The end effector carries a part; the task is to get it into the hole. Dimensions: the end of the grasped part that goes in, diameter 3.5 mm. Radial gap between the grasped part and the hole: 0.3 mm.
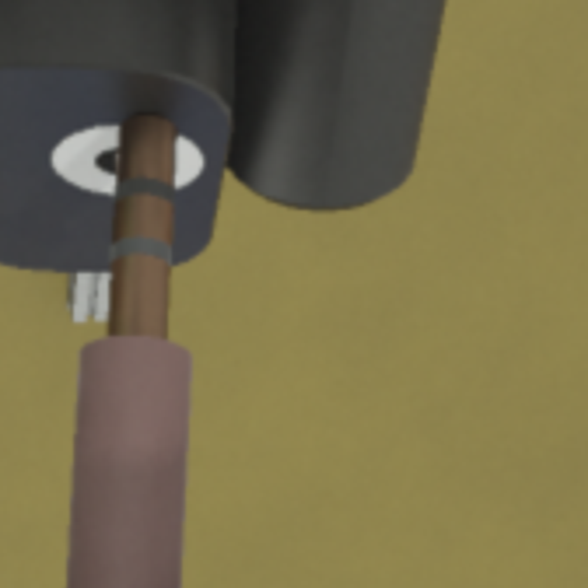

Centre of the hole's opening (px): (127, 161)
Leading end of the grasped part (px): (148, 122)
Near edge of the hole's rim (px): (127, 145)
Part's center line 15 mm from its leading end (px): (134, 373)
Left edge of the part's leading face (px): (127, 121)
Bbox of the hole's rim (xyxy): [94, 145, 161, 176]
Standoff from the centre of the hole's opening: 0 mm
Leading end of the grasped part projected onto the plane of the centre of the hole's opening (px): (148, 119)
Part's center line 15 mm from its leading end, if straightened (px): (141, 377)

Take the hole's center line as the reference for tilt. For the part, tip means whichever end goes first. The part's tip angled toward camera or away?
away

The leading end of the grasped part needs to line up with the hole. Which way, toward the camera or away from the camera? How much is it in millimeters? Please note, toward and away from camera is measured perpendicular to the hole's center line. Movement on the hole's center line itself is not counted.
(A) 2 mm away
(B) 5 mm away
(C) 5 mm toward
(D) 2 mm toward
B
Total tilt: 3°
